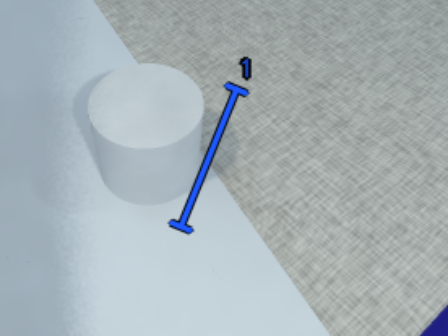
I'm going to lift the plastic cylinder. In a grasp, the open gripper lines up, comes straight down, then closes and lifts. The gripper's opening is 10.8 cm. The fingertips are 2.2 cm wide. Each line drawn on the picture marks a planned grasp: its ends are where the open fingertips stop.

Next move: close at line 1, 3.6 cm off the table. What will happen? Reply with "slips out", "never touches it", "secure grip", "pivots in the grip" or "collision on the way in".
slips out
